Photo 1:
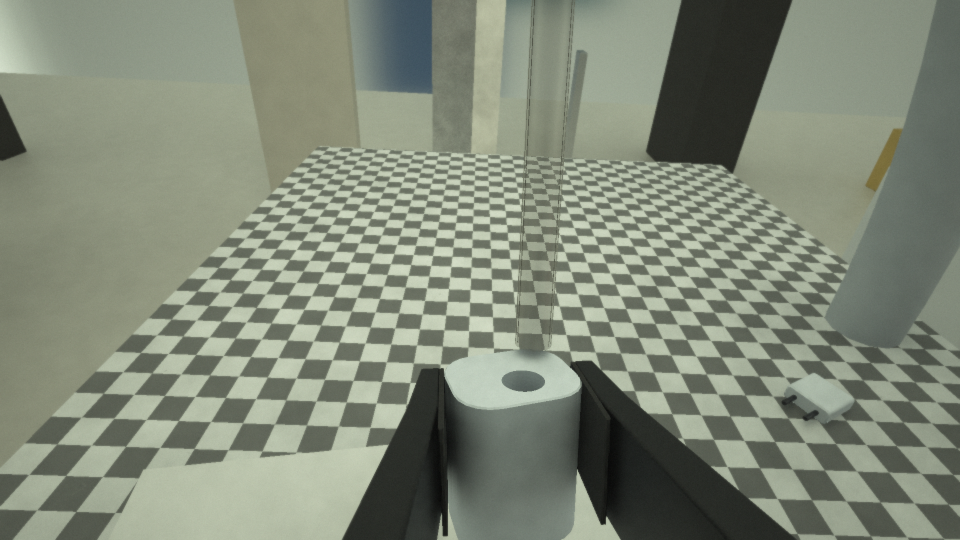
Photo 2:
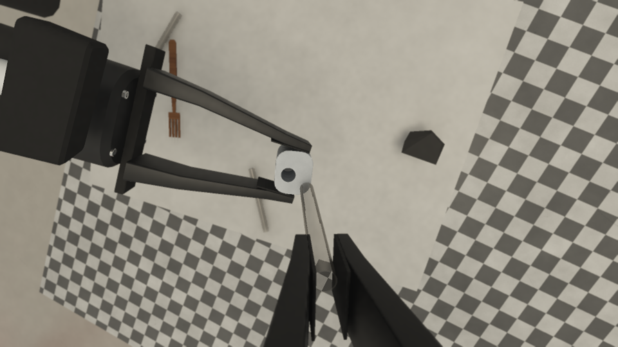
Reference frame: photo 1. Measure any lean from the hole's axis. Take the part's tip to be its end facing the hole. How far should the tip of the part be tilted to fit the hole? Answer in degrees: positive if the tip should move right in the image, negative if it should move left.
+1.9°
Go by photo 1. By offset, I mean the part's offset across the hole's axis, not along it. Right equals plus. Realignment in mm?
-2.1 mm
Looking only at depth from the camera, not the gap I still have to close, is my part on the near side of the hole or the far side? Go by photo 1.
It's on the far side.
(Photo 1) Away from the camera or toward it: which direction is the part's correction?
Toward the camera.
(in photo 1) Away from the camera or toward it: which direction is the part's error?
Away from the camera.
